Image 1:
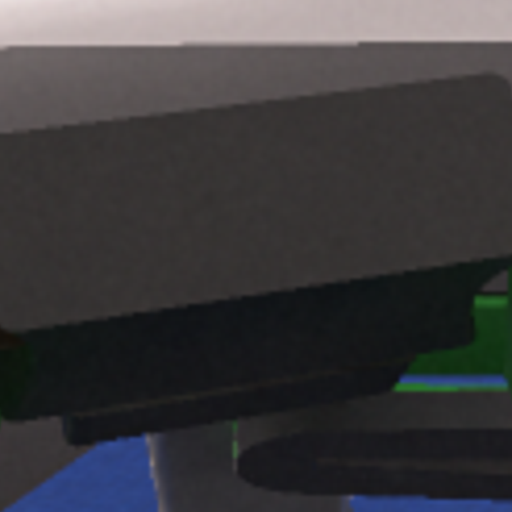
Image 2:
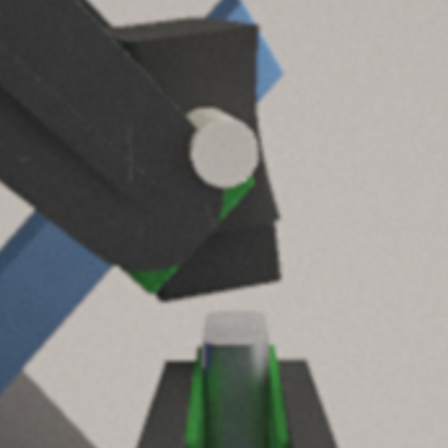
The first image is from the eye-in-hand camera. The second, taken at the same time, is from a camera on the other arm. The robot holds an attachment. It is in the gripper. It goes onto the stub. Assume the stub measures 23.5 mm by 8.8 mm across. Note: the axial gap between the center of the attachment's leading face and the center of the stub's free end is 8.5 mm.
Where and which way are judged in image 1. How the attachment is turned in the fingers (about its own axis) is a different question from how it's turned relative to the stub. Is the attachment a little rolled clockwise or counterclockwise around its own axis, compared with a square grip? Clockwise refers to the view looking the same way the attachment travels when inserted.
counterclockwise

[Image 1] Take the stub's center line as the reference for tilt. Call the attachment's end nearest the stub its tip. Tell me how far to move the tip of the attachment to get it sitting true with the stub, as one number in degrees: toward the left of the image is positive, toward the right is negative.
-8°

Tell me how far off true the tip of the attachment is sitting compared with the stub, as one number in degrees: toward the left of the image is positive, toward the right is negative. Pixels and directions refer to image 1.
8°

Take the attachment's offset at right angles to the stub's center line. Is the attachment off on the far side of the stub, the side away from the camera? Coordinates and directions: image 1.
No

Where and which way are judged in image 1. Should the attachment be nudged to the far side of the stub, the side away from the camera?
Yes

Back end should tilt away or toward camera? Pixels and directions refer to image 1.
away

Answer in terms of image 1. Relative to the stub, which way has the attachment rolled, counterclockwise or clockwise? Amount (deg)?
counterclockwise, 12 degrees

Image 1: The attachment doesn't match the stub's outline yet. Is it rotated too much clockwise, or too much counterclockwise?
It's rotated too much counterclockwise.

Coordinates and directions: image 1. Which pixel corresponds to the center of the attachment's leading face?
x=218, y=336

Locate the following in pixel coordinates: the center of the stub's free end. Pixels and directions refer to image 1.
x=249, y=329

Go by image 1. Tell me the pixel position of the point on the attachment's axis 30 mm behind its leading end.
x=264, y=203

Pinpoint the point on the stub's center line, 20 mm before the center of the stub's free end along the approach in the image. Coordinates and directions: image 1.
x=245, y=227

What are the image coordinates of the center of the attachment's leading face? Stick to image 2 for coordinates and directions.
x=200, y=263

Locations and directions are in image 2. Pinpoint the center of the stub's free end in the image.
x=235, y=326

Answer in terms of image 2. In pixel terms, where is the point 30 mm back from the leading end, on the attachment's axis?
x=169, y=41

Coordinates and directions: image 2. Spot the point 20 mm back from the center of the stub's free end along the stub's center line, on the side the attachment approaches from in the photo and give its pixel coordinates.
x=234, y=181

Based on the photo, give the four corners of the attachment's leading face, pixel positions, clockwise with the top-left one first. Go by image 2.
x=130, y=247, x=233, y=229, x=284, y=282, x=158, y=305

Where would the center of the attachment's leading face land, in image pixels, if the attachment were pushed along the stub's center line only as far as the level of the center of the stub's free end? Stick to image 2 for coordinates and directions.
x=201, y=322

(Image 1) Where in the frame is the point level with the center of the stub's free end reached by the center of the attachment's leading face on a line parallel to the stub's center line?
x=221, y=375
